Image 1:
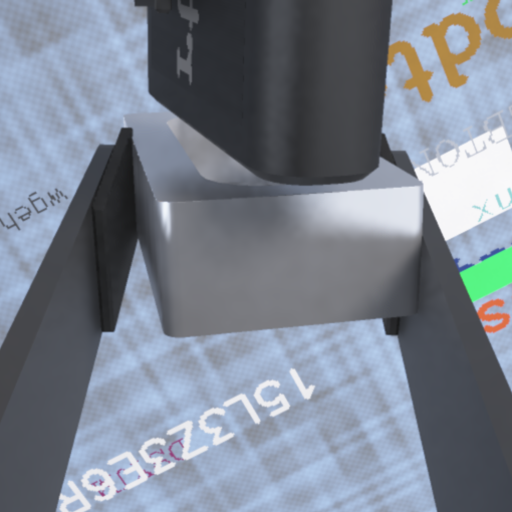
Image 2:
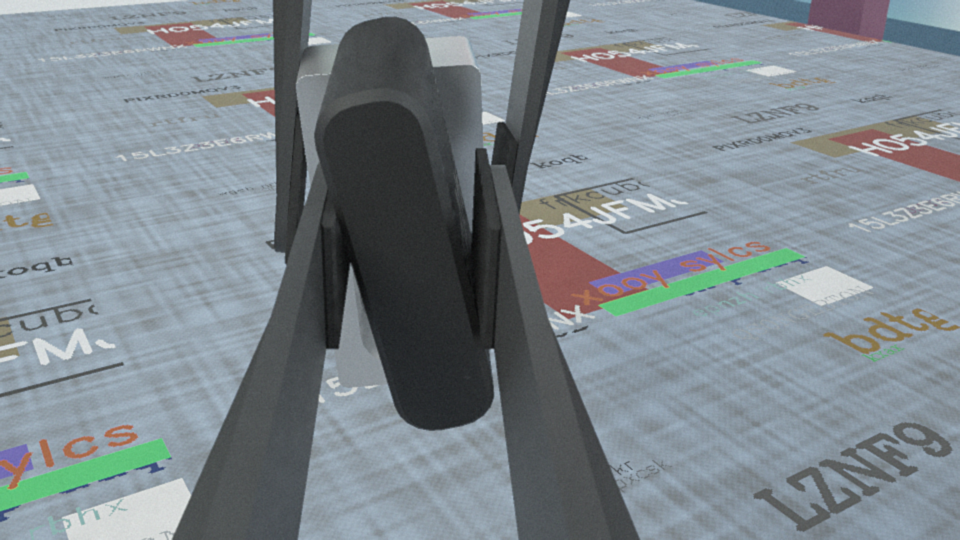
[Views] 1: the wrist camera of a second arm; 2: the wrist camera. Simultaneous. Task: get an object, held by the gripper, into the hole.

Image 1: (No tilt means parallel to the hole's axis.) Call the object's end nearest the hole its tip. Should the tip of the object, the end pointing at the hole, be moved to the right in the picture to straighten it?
Yes

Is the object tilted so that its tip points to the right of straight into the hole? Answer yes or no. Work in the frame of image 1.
no

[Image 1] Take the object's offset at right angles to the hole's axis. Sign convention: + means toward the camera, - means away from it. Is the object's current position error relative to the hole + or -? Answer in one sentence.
The error is +.

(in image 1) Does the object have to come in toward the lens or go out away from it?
out

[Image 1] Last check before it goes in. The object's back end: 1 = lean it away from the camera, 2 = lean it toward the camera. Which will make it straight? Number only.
1

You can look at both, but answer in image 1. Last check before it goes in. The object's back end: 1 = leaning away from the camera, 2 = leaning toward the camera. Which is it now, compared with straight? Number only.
2

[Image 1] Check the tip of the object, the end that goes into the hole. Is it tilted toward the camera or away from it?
Away from it
